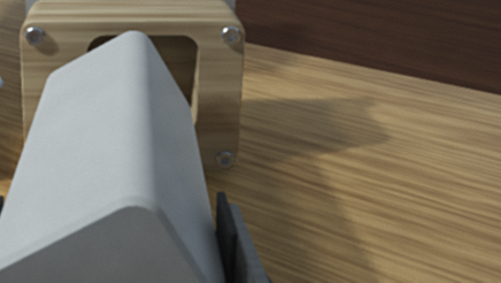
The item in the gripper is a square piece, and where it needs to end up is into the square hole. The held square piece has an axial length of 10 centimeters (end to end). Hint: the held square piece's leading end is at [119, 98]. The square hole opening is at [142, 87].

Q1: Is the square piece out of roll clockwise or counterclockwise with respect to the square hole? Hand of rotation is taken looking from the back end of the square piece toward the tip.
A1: Counterclockwise
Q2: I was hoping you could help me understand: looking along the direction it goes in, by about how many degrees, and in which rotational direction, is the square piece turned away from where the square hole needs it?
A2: 30° counterclockwise
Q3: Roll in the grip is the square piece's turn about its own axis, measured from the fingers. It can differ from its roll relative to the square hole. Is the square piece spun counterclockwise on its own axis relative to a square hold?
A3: Yes
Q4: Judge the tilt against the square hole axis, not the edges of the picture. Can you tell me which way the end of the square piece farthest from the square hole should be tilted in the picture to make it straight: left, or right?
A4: Right
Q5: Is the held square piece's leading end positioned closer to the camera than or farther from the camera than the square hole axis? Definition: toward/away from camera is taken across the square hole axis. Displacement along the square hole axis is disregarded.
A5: Closer
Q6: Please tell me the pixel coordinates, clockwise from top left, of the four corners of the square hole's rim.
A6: [86, 35], [200, 34], [196, 137], [87, 139]
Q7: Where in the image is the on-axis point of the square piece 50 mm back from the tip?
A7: [114, 175]
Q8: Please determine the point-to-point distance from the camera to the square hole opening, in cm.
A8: 23.2 cm
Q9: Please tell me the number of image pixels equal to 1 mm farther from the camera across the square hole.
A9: 2.6
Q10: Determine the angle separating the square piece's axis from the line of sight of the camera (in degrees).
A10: 24°
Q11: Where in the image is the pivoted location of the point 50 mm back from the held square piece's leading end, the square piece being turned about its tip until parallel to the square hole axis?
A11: [121, 175]
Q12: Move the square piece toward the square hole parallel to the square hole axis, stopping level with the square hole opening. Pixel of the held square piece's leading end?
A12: [118, 84]
